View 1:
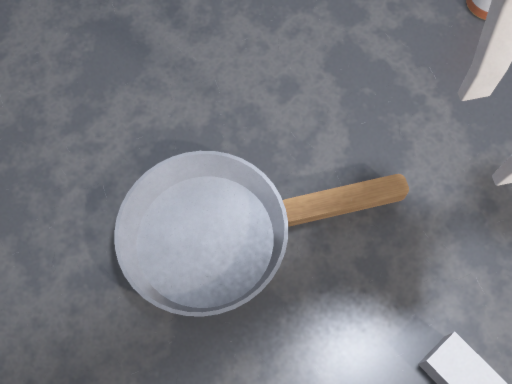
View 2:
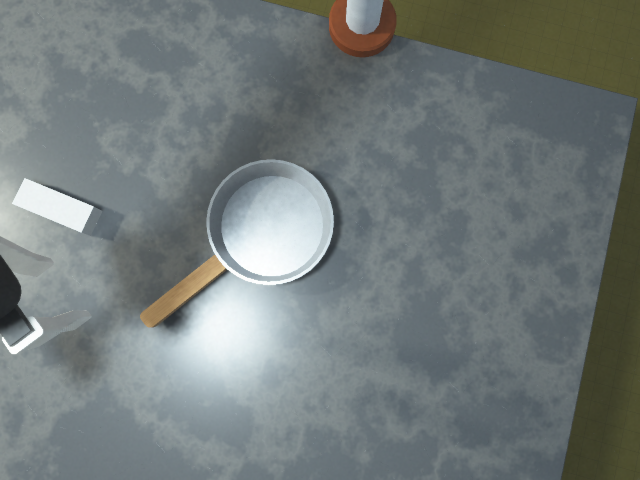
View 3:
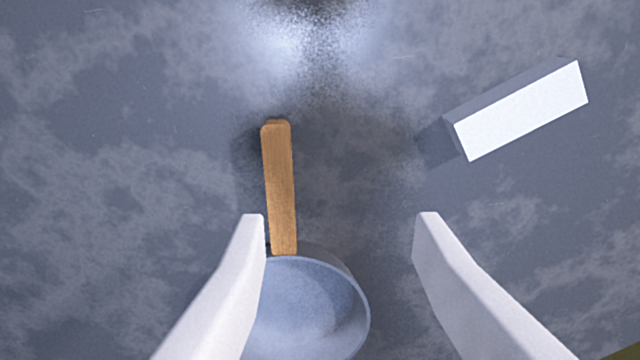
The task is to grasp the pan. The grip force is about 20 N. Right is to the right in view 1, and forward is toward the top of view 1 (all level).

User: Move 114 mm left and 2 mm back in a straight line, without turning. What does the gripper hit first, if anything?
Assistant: Nothing
